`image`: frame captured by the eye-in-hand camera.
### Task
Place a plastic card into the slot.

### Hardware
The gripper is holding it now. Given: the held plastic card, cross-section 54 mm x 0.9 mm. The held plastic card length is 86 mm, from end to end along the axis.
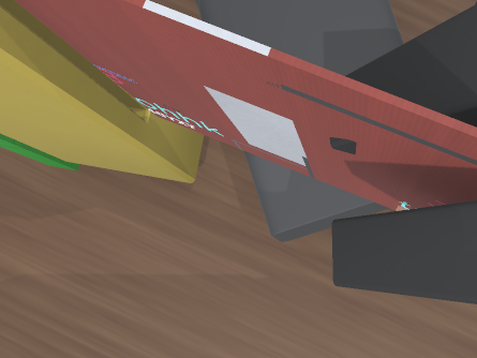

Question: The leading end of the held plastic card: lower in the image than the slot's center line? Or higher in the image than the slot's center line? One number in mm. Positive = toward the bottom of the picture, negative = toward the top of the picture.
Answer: -0.1
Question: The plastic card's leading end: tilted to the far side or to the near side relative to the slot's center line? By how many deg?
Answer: far side, 5 degrees
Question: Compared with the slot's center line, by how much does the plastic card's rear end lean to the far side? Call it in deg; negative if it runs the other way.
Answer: -5
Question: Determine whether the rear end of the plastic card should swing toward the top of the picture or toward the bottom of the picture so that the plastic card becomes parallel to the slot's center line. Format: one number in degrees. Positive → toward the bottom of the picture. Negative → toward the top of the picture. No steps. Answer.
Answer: -11
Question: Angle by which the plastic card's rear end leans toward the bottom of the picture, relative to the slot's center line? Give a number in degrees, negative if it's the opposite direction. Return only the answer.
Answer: 11
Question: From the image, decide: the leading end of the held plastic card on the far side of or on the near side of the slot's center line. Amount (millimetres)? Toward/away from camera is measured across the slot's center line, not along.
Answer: far side, 0.1 mm
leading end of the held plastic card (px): [82, 52]
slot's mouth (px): [71, 51]
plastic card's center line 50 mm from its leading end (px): [376, 167]
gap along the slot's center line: 1.6 mm
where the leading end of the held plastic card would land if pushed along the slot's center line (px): [72, 50]
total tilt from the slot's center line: 12 degrees
